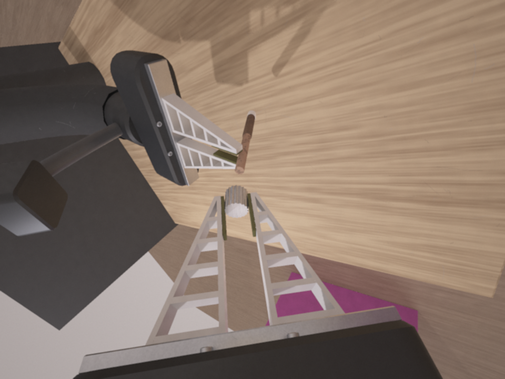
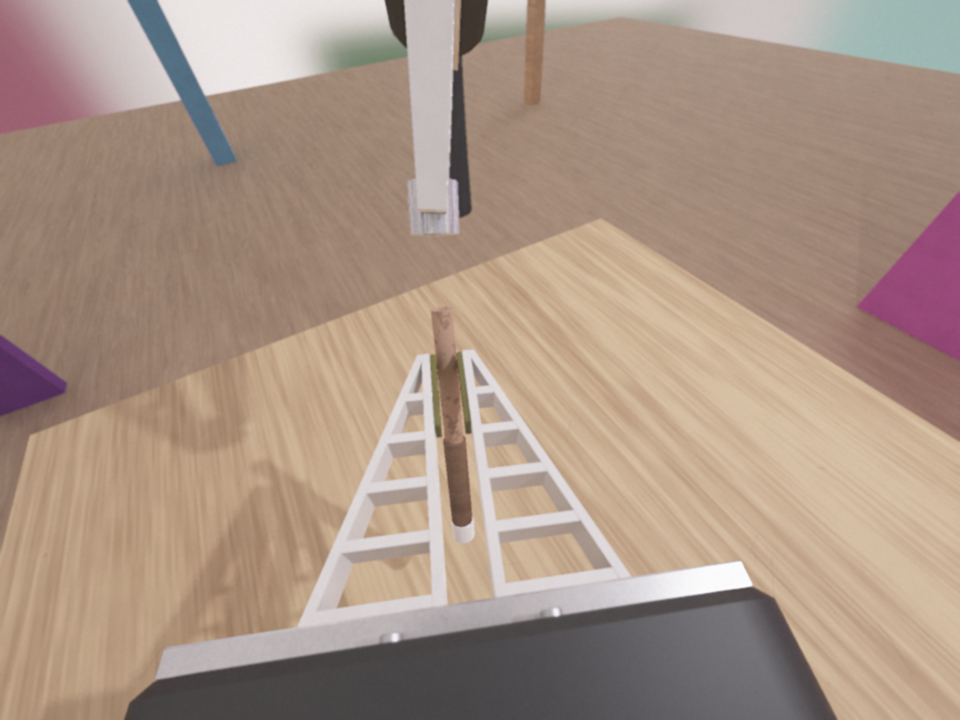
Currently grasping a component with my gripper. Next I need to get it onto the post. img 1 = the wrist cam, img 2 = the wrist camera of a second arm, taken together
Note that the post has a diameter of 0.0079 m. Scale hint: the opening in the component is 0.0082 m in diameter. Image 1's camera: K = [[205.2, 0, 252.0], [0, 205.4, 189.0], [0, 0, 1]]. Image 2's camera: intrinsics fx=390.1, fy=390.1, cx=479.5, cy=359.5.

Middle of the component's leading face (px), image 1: (236, 193)
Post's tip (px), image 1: (239, 170)
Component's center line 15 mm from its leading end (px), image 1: (236, 209)
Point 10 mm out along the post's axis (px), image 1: (237, 178)
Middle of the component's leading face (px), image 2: (434, 234)
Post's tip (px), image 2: (441, 309)
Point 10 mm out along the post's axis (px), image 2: (438, 281)
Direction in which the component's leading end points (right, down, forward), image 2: [0.02, 0.97, 0.25]
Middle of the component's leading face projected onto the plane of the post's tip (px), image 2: (442, 307)
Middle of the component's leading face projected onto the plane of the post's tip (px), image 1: (241, 171)

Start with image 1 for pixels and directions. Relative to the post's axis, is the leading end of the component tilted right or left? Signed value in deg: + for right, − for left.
-8

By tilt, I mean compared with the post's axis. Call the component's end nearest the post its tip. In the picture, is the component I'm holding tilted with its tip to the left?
Yes

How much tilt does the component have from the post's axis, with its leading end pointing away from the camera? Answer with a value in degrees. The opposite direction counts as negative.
-1

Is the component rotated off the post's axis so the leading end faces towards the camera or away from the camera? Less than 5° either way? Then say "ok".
ok

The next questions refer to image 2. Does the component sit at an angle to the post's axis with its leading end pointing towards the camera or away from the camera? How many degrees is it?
Towards, 8°

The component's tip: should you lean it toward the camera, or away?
away

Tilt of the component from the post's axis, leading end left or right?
Left
